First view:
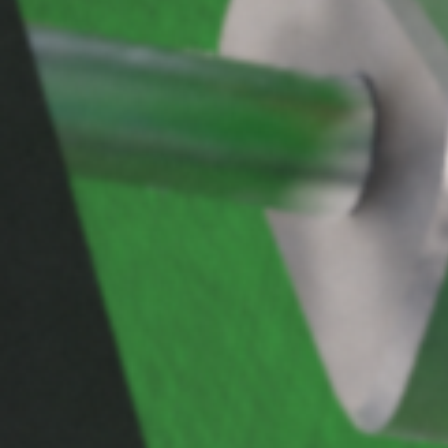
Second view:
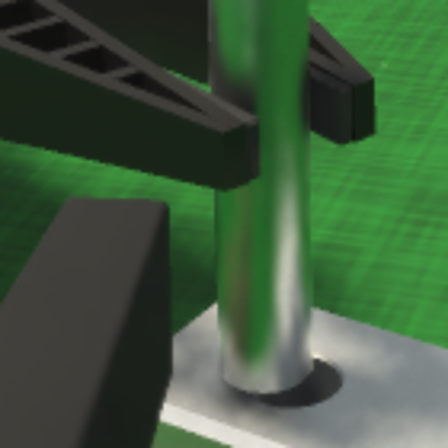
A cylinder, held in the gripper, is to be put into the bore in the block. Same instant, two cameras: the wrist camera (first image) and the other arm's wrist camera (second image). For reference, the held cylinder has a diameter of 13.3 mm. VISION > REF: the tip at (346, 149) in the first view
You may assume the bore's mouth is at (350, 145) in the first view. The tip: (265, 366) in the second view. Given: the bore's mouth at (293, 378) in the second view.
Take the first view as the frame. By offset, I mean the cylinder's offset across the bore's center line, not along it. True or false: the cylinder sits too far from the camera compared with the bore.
False
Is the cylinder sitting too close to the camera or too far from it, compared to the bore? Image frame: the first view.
Too close
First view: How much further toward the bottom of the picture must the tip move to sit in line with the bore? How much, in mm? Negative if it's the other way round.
0
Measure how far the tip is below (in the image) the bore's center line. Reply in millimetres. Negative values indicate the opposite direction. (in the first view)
0
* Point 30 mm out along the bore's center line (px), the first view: (44, 98)
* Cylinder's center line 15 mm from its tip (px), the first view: (191, 122)
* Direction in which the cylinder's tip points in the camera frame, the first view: [0.98, 0.17, 0.12]
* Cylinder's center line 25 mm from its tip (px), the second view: (262, 213)
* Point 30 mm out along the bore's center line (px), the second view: (287, 193)
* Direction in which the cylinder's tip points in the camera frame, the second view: [-0.01, 0.92, 0.38]
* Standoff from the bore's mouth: 2 mm
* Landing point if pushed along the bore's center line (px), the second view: (266, 376)
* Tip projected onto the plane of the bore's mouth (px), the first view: (364, 151)
